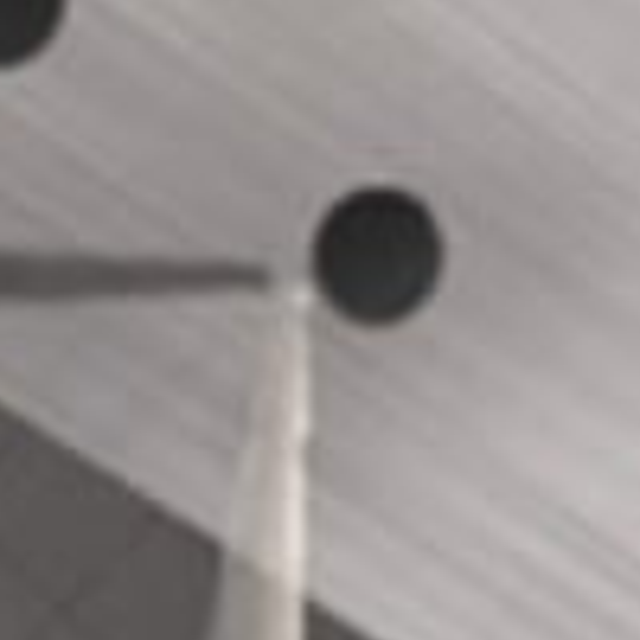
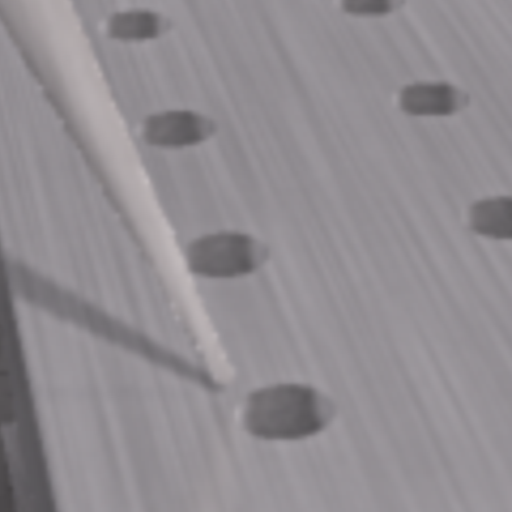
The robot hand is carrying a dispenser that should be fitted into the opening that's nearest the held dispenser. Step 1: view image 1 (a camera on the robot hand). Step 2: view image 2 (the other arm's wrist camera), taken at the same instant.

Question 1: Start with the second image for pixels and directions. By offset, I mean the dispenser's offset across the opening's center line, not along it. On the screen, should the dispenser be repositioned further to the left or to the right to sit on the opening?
It should be repositioned further to the right.
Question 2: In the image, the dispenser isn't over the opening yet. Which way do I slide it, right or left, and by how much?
Right, 4.0 mm
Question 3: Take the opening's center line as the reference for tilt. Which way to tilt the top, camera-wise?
Away from the camera.
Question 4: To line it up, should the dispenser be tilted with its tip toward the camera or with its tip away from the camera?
Tilt it 8° with its tip toward the camera.
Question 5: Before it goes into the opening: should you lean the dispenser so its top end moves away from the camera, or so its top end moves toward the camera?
away
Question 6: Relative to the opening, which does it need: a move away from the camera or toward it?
toward
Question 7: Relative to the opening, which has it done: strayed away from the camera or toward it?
away
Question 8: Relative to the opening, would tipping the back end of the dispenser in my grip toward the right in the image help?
Yes
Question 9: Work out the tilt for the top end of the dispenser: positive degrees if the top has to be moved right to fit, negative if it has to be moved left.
+17°
